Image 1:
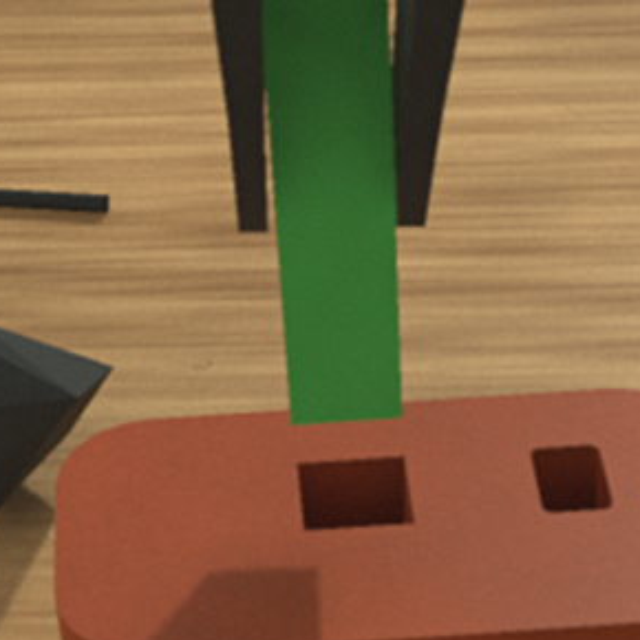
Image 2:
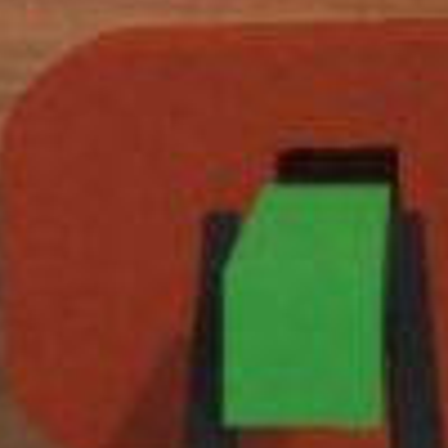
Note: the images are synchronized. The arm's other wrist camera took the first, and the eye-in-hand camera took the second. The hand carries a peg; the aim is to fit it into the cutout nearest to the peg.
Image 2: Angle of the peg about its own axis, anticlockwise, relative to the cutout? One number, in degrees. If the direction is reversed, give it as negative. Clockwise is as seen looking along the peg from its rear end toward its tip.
-2

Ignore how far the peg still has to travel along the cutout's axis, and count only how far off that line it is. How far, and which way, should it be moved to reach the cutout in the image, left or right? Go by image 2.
0.7 mm right

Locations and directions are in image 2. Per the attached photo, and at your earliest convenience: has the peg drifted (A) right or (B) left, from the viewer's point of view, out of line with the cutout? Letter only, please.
B

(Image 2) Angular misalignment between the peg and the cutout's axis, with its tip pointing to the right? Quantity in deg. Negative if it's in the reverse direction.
1

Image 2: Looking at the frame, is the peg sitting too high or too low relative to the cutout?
Too low

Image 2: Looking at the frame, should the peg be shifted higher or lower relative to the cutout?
Higher

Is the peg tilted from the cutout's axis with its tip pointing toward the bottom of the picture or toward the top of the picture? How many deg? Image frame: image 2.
0°
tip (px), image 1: (344, 388)
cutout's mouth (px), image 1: (354, 493)
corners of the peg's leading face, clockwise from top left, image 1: (287, 360), (395, 353), (402, 418), (290, 425)
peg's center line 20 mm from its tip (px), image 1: (332, 170)
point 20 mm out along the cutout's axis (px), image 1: (350, 293)
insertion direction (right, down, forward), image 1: [0.04, 0.69, 0.72]
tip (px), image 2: (327, 248)
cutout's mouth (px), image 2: (338, 209)
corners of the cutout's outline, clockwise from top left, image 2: (274, 149), (398, 145), (402, 269), (278, 273)
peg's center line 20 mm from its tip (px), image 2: (316, 291)
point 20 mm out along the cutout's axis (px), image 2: (336, 246)
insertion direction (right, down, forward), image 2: [0.02, -0.06, 1.00]
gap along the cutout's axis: 11.8 mm
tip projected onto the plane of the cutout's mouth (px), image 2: (328, 226)
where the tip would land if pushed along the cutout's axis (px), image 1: (346, 503)

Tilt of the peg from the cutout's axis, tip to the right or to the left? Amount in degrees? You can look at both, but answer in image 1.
1° right

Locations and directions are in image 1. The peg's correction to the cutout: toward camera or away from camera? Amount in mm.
Away from camera, 1.3 mm.

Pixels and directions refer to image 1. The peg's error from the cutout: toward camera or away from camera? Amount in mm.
Toward camera, 1.3 mm.
